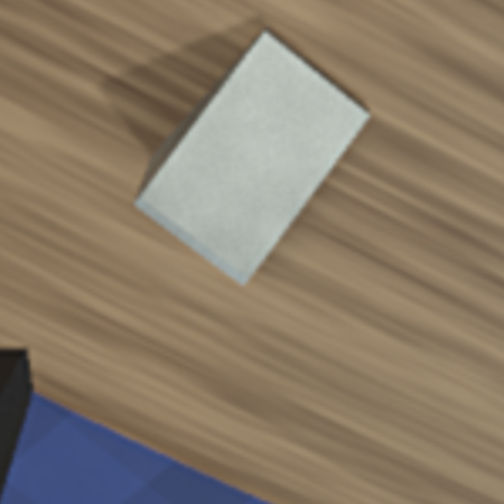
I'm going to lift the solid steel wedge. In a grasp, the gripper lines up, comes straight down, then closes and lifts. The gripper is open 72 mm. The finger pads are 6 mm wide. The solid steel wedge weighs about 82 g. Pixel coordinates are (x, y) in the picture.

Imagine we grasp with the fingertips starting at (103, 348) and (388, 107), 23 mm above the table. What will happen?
The fingers miss it, and close on air.
